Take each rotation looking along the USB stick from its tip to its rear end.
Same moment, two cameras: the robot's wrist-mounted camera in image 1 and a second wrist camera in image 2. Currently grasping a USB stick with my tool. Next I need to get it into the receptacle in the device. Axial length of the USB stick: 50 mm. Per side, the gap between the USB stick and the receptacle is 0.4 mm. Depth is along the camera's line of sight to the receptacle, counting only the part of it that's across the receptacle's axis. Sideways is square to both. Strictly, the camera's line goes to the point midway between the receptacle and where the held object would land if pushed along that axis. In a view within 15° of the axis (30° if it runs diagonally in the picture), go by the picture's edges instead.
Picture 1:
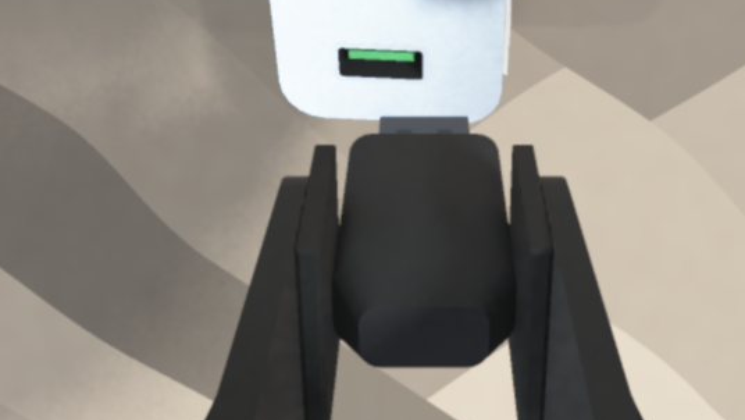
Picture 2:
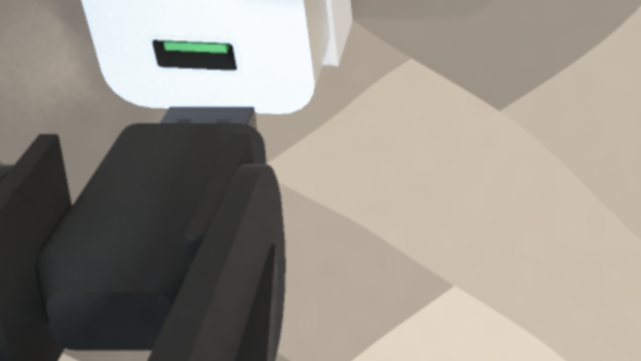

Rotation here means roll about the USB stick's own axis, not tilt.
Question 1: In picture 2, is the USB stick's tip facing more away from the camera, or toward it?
away
